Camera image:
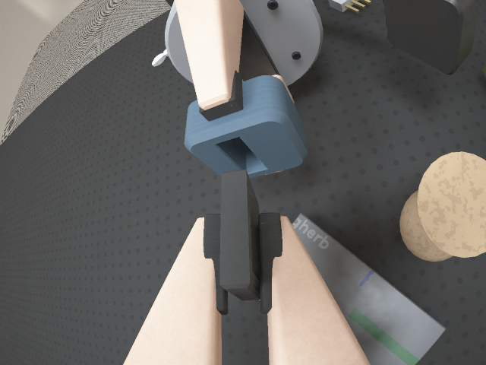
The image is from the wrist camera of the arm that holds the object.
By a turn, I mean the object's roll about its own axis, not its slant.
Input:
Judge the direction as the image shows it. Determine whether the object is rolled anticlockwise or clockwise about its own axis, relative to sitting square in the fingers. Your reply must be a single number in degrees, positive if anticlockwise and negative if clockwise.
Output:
12
